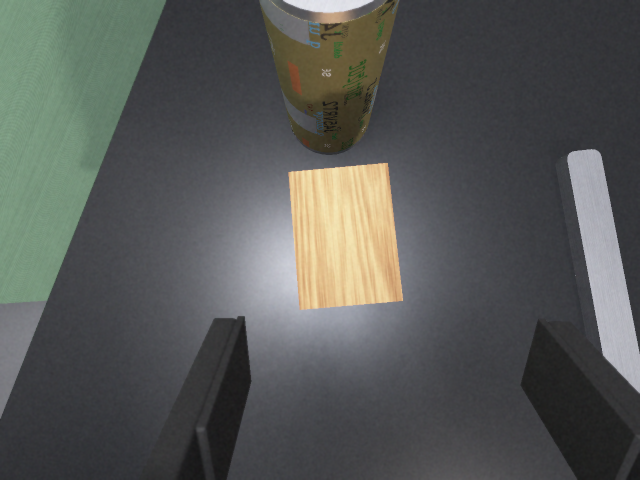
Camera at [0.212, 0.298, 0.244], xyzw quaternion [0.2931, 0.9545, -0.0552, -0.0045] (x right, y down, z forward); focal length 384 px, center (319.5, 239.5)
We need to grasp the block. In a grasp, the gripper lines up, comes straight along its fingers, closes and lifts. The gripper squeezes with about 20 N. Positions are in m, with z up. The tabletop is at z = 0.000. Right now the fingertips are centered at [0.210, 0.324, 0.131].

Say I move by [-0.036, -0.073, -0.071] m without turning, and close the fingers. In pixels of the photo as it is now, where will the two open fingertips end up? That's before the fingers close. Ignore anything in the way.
[259, 159] and [421, 158]

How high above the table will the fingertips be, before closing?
0.060 m

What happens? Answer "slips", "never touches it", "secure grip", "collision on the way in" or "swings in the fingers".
secure grip

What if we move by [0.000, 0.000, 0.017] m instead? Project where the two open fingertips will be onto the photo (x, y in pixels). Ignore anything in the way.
[233, 361] and [565, 365]

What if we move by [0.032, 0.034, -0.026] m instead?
[240, 473] and [474, 478]

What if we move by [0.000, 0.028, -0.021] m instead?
[305, 408] and [547, 412]

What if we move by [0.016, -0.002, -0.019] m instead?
[216, 361] and [455, 364]

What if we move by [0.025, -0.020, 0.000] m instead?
[140, 340] and [415, 343]

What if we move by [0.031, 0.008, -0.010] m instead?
[186, 422] and [446, 426]

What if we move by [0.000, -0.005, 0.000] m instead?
[238, 334] and [516, 337]
